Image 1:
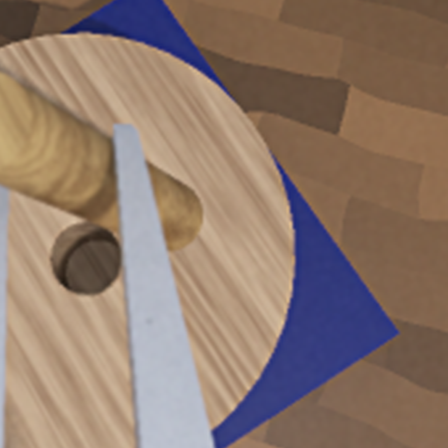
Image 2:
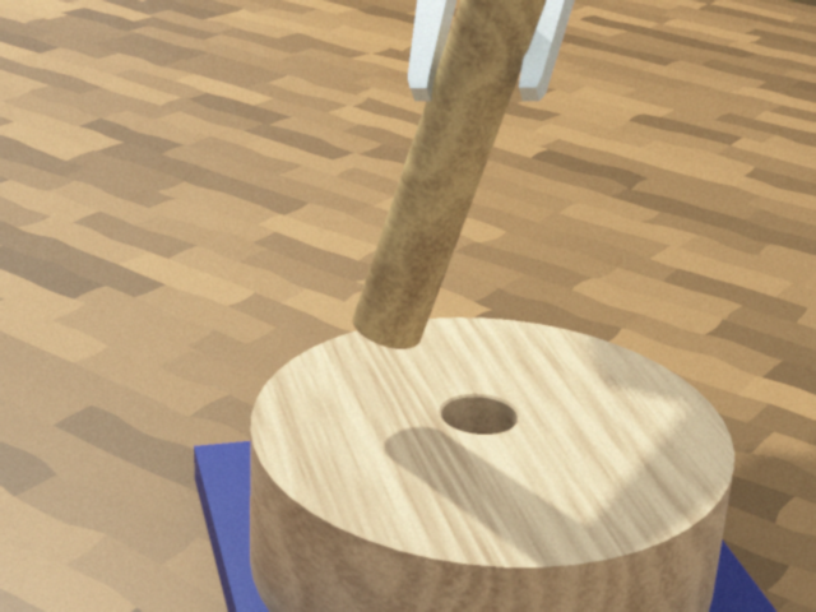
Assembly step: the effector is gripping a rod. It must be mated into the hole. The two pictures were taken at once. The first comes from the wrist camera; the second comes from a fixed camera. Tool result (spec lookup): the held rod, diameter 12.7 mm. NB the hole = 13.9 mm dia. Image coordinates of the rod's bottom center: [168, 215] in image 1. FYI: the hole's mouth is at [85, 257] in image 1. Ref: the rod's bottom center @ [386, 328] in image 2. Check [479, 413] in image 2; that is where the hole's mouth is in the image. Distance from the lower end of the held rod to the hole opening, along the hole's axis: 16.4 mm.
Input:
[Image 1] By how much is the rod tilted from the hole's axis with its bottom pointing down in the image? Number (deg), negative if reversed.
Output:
0

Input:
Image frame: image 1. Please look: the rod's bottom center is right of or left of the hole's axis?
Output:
Right

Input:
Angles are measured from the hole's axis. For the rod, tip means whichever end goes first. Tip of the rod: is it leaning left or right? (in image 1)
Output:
Right.

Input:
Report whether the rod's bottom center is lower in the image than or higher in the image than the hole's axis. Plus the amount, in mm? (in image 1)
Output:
5 mm higher

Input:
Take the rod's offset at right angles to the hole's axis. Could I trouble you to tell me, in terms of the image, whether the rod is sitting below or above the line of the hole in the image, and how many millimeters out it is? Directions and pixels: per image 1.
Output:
Above, 5 mm

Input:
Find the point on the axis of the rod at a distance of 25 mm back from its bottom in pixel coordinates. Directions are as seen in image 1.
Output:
[123, 192]

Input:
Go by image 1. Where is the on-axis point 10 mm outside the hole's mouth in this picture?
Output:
[80, 250]

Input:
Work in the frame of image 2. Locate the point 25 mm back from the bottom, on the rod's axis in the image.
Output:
[430, 205]

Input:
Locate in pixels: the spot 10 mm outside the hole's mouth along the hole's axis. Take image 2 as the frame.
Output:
[483, 364]

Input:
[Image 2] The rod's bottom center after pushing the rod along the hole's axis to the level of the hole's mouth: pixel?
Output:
[382, 409]

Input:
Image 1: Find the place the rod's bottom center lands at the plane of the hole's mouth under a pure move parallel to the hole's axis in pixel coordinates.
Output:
[171, 229]
